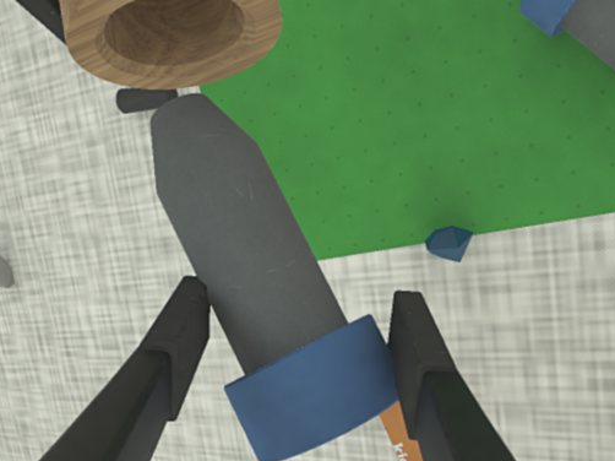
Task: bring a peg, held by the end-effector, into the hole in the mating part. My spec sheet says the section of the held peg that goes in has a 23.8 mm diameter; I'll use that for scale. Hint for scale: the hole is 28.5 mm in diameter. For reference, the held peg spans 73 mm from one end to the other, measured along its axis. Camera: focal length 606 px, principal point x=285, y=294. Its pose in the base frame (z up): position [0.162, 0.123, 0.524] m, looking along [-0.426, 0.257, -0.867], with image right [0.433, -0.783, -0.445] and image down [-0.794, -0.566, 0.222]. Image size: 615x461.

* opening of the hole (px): x=177, y=40
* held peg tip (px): x=179, y=111
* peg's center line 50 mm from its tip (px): x=283, y=322
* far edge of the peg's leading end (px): x=181, y=124
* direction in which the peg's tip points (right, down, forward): [-0.44, -0.89, 0.08]
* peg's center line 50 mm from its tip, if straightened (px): x=218, y=343
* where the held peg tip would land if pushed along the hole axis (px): x=170, y=58
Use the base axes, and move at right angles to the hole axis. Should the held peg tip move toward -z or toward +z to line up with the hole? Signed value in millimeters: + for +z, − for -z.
4.4
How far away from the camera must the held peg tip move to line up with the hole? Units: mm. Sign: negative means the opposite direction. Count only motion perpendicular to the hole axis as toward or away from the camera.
-7.1
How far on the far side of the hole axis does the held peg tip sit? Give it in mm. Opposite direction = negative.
7.1
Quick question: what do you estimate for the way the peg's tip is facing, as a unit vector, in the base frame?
[0.48, 0.87, -0.07]
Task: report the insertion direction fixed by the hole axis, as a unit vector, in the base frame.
[0.66, 0.72, -0.22]
